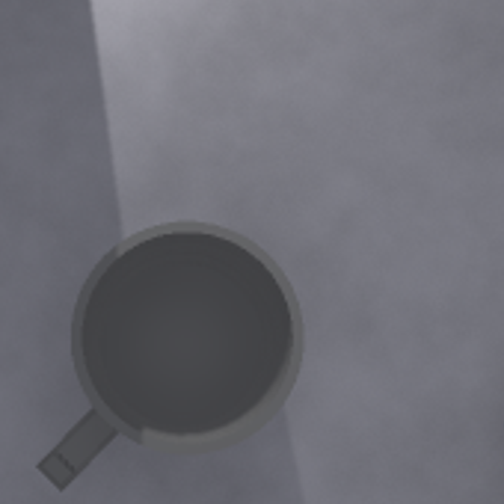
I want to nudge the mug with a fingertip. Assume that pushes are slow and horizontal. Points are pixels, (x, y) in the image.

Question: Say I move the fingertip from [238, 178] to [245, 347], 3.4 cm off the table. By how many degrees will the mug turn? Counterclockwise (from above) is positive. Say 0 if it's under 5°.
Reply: -47
